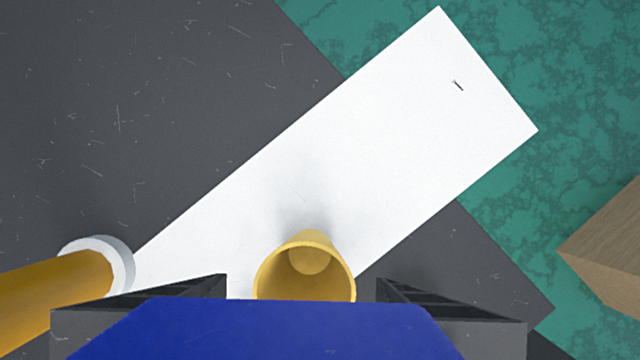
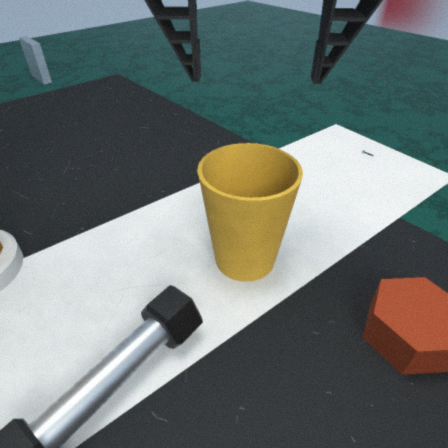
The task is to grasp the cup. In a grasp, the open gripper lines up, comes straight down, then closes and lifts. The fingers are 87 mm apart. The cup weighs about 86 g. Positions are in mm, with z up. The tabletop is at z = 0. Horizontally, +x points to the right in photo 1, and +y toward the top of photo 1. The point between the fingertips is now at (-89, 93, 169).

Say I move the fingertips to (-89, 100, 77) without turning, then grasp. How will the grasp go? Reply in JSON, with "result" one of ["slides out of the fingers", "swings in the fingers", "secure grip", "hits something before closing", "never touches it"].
{"result": "slides out of the fingers"}

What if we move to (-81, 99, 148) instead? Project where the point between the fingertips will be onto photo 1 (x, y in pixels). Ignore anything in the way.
(315, 265)

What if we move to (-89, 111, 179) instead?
(299, 263)

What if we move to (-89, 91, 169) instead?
(301, 291)

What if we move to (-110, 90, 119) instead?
(280, 263)

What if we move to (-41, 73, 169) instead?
(383, 322)

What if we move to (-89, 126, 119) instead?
(306, 217)

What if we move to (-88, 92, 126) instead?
(306, 263)

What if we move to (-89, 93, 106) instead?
(307, 253)
